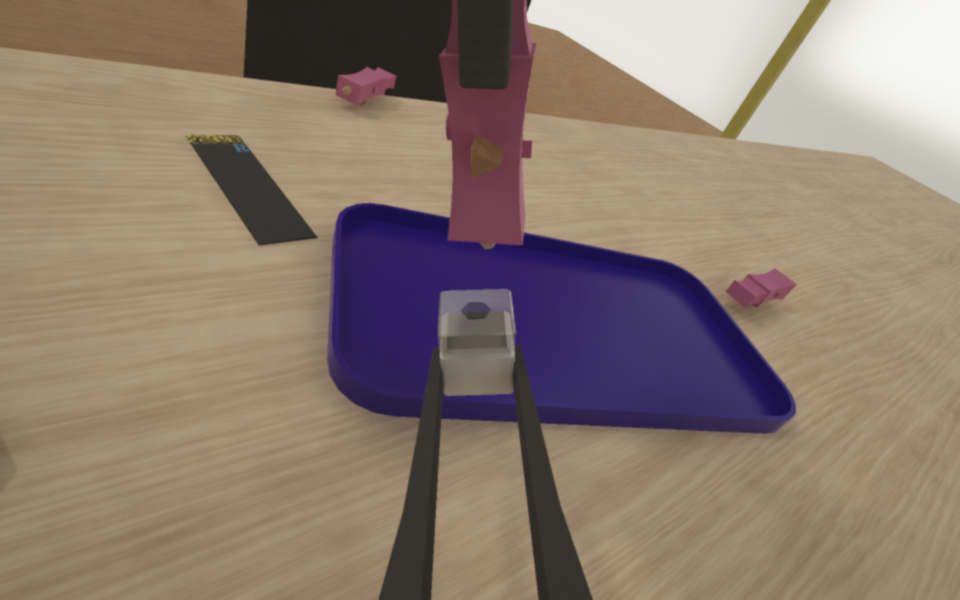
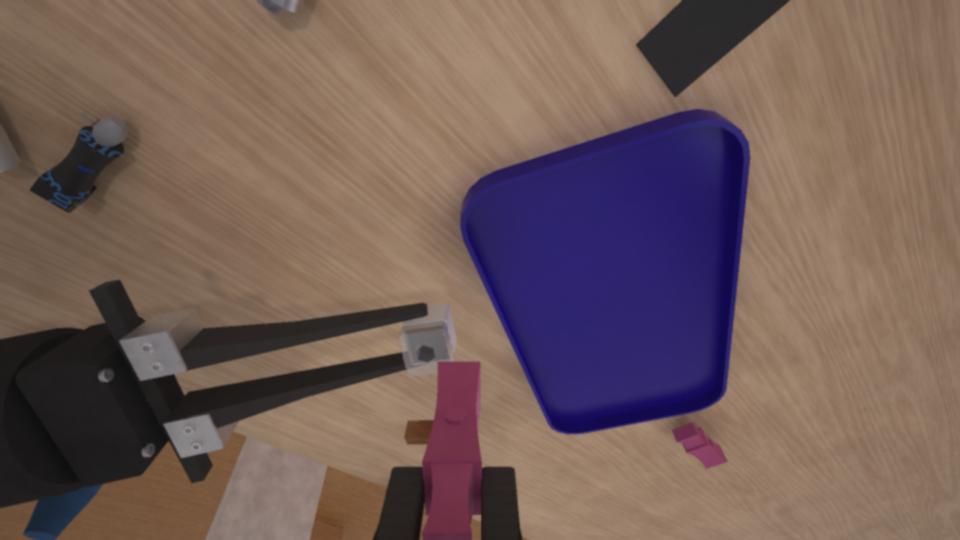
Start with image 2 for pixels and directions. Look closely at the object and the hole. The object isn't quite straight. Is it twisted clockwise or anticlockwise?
clockwise

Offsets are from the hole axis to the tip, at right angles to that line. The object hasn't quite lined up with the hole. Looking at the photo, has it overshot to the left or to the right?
It has overshot to the right.

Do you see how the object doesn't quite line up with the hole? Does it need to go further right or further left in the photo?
It needs to go further left.

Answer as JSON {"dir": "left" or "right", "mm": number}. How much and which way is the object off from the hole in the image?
{"dir": "right", "mm": 13.9}
